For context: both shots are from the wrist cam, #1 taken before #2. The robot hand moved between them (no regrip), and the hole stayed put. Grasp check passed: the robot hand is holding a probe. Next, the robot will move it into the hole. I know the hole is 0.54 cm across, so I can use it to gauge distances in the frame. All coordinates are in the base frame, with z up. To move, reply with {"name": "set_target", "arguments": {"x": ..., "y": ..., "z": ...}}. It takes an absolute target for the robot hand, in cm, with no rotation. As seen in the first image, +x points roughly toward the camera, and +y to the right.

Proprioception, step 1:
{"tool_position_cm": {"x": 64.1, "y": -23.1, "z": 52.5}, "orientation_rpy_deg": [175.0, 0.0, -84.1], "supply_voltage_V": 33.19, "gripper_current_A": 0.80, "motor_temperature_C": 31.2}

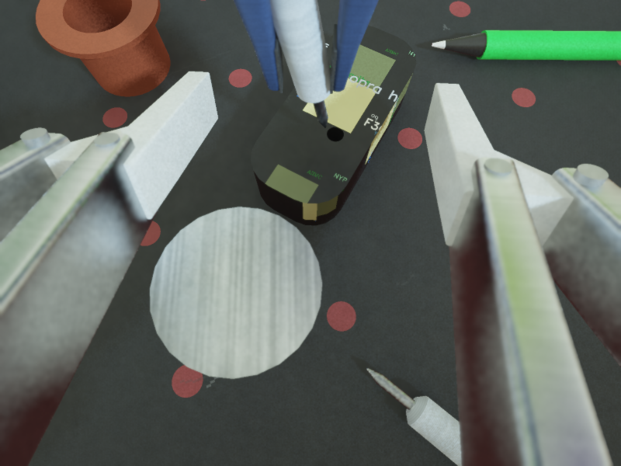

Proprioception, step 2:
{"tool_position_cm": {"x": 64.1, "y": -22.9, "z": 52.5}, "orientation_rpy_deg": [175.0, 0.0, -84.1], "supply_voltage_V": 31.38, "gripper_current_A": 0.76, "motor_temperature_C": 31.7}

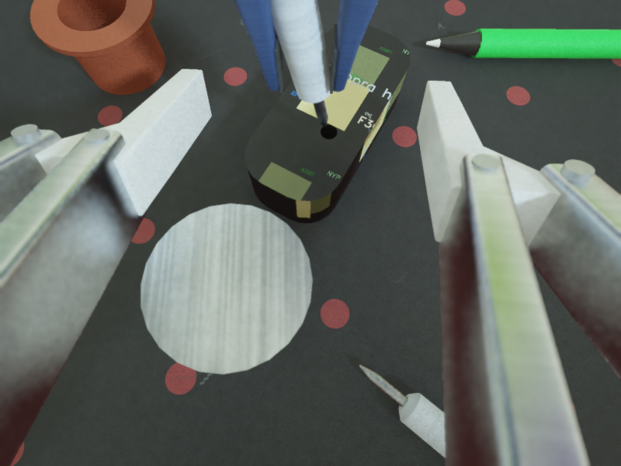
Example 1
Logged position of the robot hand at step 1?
{"x": 64.1, "y": -23.1, "z": 52.5}

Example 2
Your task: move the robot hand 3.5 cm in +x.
{"name": "set_target", "arguments": {"x": 67.6, "y": -22.9, "z": 52.5}}
